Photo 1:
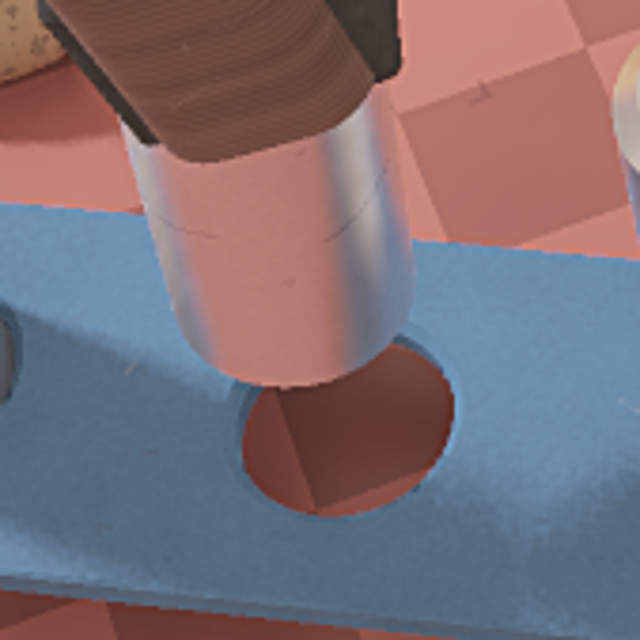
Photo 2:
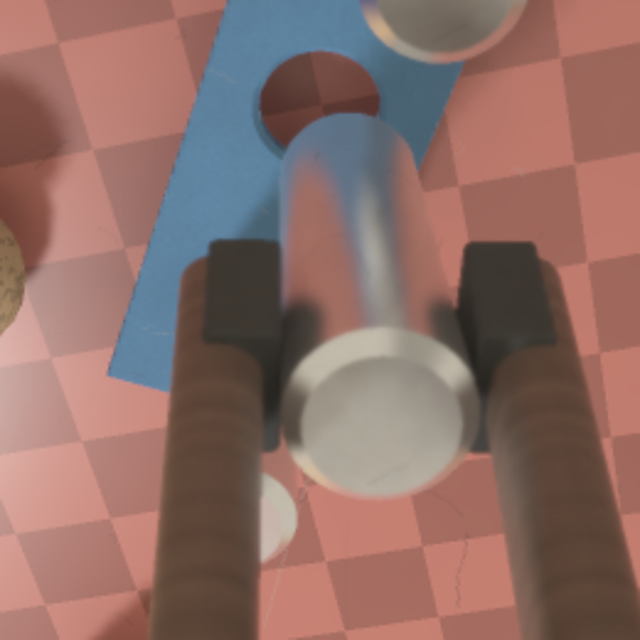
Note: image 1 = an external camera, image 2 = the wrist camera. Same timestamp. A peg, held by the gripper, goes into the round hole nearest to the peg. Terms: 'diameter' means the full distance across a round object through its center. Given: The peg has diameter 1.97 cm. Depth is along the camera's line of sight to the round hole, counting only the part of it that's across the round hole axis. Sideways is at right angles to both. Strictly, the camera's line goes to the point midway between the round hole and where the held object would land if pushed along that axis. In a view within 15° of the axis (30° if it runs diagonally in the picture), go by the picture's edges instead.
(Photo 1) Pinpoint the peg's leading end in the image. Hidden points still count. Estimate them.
[297, 297]

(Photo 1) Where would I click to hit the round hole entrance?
[343, 413]

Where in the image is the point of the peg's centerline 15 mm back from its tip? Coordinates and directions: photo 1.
[275, 192]

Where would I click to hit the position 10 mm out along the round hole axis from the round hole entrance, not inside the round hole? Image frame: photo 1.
[318, 355]

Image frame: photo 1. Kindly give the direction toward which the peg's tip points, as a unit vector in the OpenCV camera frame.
[-0.06, 0.54, 0.84]

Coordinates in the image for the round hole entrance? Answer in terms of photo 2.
[319, 110]

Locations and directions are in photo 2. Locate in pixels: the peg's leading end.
[347, 172]

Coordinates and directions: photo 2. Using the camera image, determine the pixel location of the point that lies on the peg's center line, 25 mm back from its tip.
[356, 241]

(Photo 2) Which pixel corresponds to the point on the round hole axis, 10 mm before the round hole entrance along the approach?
[320, 136]

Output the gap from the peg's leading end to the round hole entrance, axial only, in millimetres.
24.5

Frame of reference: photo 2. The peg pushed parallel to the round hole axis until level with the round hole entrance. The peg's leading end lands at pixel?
[342, 103]

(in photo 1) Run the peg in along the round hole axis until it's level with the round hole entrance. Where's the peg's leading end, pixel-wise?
[359, 446]

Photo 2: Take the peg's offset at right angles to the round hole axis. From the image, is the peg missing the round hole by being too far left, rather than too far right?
No

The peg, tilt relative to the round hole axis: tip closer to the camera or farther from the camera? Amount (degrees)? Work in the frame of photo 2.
6° farther

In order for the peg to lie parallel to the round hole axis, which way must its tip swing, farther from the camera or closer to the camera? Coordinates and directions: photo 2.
closer

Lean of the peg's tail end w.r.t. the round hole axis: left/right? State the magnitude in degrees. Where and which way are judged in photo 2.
1° right

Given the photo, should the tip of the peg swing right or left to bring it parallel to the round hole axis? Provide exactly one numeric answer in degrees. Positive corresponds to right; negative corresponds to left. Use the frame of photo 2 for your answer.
1

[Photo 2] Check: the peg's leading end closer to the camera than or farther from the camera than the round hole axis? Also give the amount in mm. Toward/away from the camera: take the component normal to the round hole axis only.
1.0 mm closer

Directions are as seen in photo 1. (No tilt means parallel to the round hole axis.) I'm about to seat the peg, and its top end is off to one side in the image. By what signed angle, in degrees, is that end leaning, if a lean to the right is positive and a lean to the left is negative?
6°

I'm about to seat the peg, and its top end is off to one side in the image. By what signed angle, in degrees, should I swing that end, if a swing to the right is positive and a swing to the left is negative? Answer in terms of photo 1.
-6°
